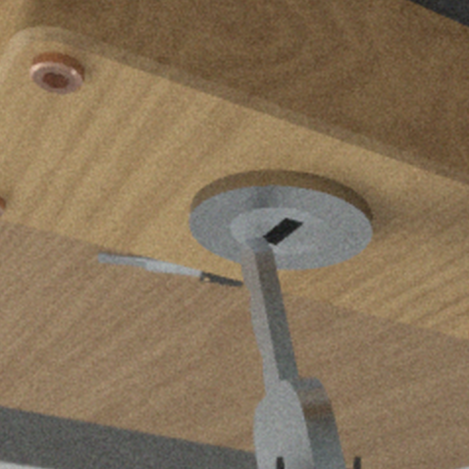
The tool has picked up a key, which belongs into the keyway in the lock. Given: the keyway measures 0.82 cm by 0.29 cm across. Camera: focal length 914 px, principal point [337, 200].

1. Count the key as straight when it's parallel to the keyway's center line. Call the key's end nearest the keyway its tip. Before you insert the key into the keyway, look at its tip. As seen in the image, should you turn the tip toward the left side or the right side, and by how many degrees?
The right side, 15 degrees
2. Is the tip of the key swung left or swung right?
It's swung left.
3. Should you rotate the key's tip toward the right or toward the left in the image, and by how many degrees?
Toward the right, 15°
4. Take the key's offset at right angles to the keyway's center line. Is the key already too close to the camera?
No
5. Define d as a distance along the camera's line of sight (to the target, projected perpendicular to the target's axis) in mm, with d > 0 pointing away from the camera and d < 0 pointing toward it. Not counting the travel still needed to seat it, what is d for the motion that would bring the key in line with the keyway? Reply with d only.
-1.3
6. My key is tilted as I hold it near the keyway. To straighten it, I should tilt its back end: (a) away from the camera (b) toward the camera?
b
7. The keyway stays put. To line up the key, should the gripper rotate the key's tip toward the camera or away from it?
Rotate the tip 6° away from the camera.
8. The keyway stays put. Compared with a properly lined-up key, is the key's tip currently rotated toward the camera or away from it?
The tip is rotated 6° toward the camera.
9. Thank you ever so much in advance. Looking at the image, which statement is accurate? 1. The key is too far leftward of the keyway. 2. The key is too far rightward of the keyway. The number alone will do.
1
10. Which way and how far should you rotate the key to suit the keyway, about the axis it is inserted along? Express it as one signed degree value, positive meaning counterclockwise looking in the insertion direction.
-14°
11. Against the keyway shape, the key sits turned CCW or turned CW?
CCW
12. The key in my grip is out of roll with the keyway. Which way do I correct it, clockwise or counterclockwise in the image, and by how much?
Clockwise, by 14°.
